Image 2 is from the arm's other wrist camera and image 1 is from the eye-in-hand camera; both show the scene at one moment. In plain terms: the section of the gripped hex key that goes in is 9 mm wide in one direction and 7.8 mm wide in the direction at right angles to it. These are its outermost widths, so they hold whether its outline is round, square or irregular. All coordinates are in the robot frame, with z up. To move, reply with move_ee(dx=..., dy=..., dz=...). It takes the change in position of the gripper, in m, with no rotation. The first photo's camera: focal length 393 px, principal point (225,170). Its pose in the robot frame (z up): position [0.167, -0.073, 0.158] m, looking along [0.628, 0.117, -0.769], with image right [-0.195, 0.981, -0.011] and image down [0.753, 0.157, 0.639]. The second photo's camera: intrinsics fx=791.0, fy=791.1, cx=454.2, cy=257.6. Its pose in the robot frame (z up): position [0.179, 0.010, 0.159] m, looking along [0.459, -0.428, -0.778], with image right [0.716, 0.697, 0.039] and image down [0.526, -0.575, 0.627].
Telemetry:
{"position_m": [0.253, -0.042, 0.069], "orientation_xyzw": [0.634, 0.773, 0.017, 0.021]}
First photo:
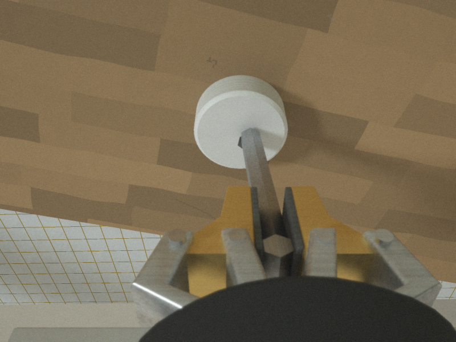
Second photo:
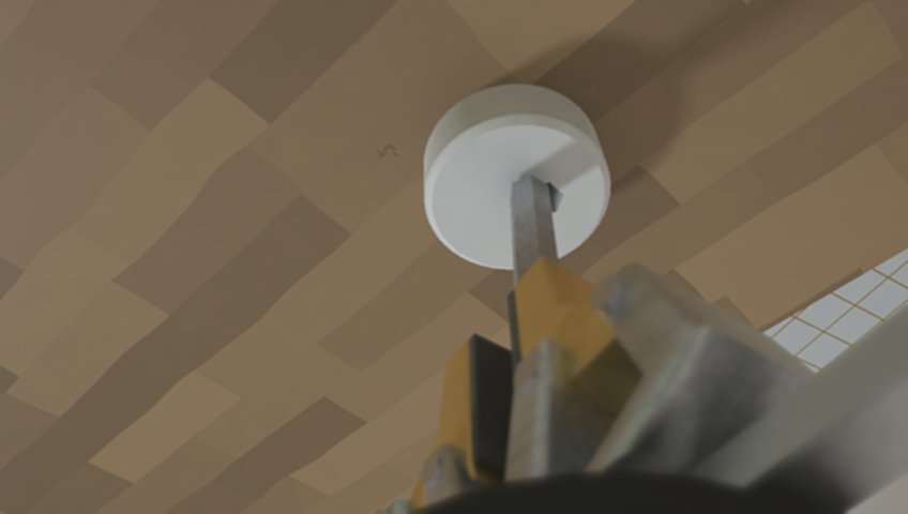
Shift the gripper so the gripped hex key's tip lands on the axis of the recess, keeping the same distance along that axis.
move_ee(dx=0.005, dy=0.000, dz=0.000)
